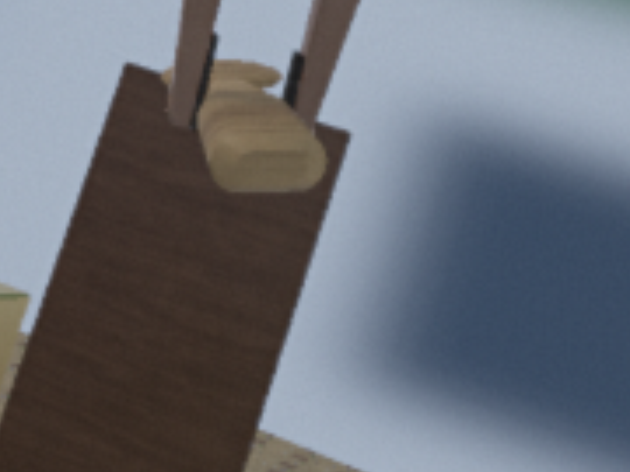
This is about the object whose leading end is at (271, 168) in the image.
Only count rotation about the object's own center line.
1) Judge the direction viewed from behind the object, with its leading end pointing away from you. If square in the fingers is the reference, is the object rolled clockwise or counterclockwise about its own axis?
Clockwise
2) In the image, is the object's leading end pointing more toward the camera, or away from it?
Toward
